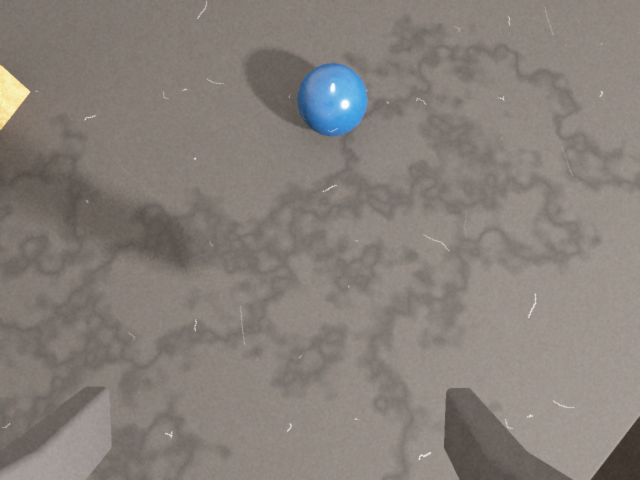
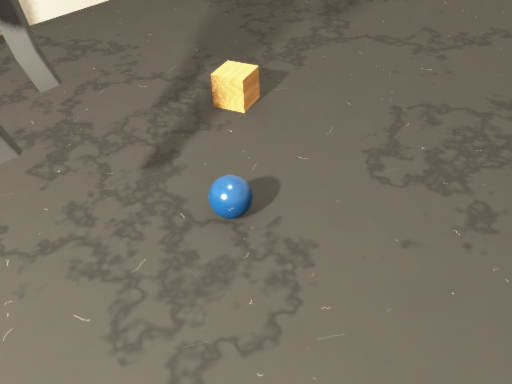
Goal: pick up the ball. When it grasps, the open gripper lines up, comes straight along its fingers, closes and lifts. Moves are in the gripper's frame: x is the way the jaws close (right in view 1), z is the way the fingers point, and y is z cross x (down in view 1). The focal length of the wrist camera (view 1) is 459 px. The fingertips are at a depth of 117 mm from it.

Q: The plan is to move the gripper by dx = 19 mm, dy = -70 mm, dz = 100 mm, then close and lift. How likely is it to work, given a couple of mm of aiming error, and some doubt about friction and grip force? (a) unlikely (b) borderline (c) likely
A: a

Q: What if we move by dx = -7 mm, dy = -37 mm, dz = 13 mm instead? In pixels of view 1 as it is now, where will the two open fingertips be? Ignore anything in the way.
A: (101, 265) and (411, 267)
